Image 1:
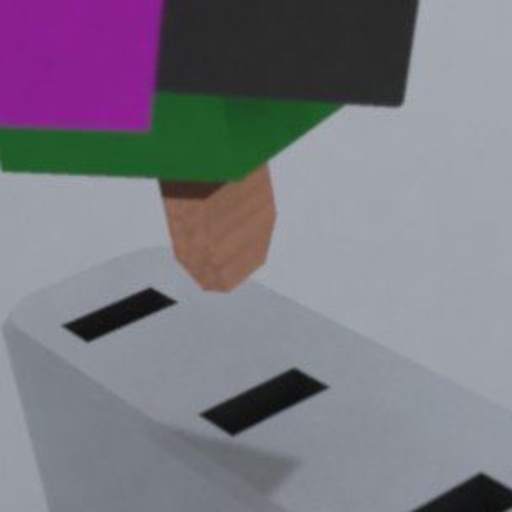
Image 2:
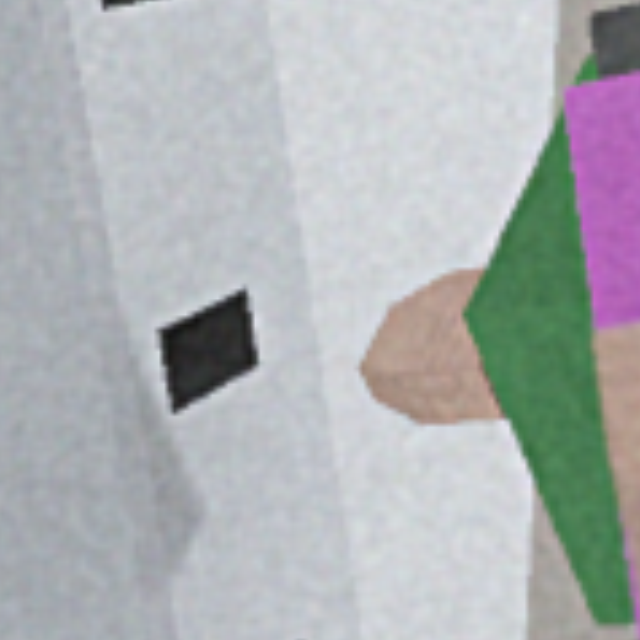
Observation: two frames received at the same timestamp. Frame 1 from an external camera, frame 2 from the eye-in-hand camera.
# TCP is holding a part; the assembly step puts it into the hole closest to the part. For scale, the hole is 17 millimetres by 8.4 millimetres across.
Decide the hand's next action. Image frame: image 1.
Tilt the part's tail end 2° to the right and 3° nearer to the camera, pivoting on its tip. Roll it 23° clockwise, as seen from its tail end. Shift the part 1.5 mm to the right and 1.0 mm further from the camera. Then slide it straight in.
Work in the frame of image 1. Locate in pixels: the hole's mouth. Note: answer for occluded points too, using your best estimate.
[264, 400]
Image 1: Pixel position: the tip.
[234, 276]
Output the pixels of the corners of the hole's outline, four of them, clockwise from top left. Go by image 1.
[197, 414], [294, 367], [331, 387], [232, 437]
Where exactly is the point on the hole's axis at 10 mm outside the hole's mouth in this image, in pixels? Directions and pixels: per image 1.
[255, 337]
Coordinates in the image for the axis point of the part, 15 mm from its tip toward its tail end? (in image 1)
[213, 166]
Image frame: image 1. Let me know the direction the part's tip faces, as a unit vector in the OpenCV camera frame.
[0.17, 0.84, 0.52]
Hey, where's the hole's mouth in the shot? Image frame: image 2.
[210, 349]
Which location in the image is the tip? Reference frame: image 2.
[381, 352]
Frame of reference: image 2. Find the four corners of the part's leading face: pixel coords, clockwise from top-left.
[390, 305], [404, 337], [373, 400], [357, 367]
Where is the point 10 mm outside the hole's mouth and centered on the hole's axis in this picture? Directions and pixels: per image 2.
[298, 347]
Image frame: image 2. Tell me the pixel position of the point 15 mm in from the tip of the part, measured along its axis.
[528, 338]
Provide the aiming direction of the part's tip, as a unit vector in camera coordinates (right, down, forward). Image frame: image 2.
[-0.88, 0.09, 0.46]
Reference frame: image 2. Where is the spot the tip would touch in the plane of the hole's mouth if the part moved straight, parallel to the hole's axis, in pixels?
[201, 355]
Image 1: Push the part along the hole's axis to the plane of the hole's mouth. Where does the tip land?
[254, 406]
